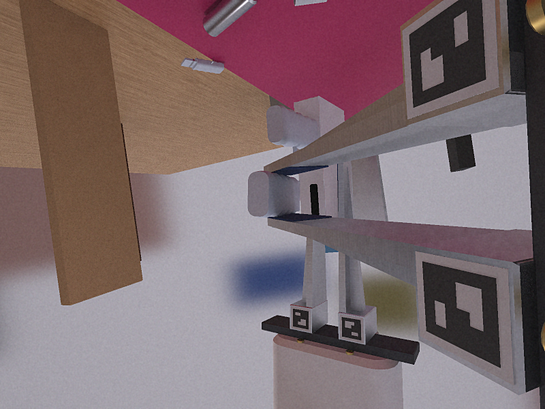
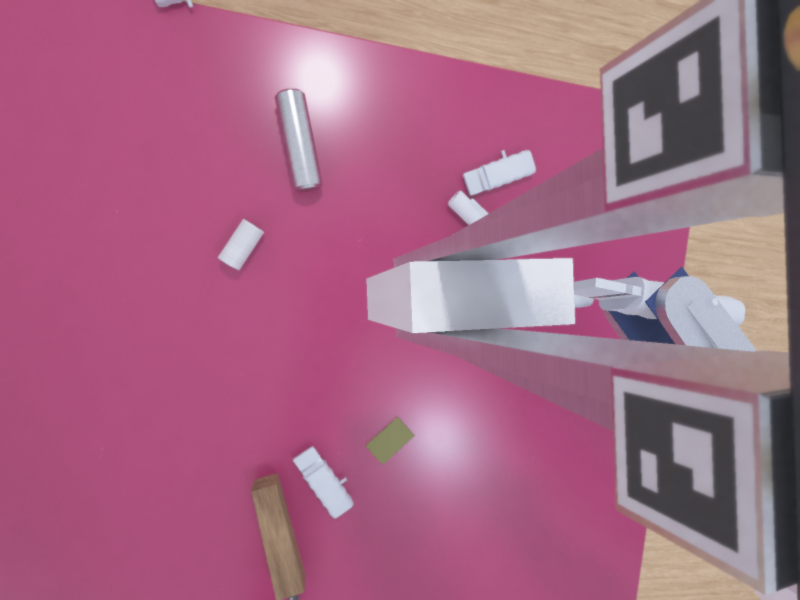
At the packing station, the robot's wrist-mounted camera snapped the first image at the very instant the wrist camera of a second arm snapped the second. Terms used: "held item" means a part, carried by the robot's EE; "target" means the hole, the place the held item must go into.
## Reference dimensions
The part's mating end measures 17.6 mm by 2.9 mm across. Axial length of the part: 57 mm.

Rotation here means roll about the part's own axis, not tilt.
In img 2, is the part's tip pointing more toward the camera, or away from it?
toward

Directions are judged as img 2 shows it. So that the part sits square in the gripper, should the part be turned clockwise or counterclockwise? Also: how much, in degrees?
clockwise, 4 deg

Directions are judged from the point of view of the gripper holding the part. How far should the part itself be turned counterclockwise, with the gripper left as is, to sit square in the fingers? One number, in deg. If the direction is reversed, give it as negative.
4
